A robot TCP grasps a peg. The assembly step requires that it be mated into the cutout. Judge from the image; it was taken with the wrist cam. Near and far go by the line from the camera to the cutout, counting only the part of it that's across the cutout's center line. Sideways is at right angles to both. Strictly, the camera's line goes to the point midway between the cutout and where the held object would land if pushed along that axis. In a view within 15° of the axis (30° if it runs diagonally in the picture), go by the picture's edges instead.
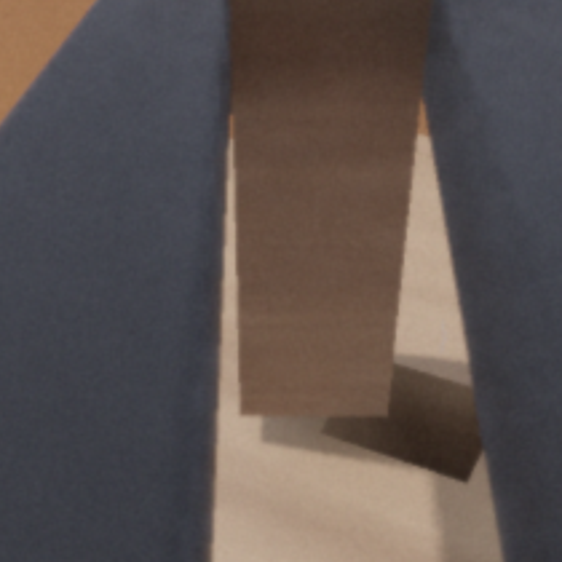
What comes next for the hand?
Swing the peg's rear end 15 degrees left and 13 degrees to the far side, pivoting on its leading end. Twist it 29 degrees clockwise, as seen from its rear end. Shift the peg 6.5 mm right and 6.7 mm to the near side. Then push it straight in.
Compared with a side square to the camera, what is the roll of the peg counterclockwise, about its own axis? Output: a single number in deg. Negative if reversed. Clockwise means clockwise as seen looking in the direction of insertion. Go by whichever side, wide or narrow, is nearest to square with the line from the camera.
+3
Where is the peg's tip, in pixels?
x=312, y=380
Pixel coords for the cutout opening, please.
x=413, y=415
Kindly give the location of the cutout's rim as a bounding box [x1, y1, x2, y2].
[319, 353, 508, 483]
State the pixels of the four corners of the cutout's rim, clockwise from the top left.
x=363, y=353, x=508, y=398, x=467, y=483, x=319, y=433
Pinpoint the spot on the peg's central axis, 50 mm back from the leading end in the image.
x=326, y=41
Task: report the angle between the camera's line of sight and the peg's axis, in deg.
28 degrees
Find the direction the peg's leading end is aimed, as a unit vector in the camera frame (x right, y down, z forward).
[0.00, 0.66, 0.75]
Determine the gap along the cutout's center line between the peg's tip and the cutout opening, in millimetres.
2.6 mm
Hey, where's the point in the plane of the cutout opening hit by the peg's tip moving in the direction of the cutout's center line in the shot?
x=321, y=395
